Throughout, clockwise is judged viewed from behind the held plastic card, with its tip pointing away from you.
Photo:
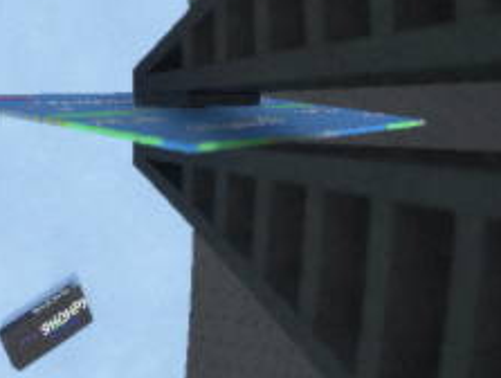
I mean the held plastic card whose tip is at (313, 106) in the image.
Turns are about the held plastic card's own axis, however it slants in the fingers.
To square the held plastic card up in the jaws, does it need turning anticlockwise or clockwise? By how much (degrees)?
Anticlockwise, 7 deg
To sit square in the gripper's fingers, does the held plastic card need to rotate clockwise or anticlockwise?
Anticlockwise
